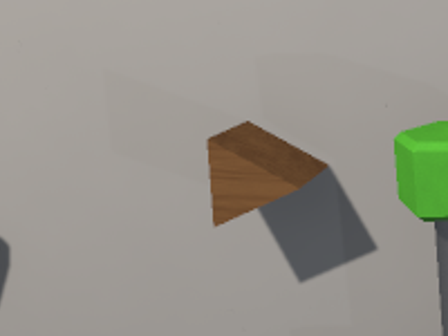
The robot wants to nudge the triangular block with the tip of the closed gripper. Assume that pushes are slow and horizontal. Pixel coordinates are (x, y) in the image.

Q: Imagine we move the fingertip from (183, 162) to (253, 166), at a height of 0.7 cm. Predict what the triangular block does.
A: It slides along with almost no turn.

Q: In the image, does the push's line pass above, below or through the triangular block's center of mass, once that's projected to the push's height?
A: Through it

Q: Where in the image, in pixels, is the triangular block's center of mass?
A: (259, 173)
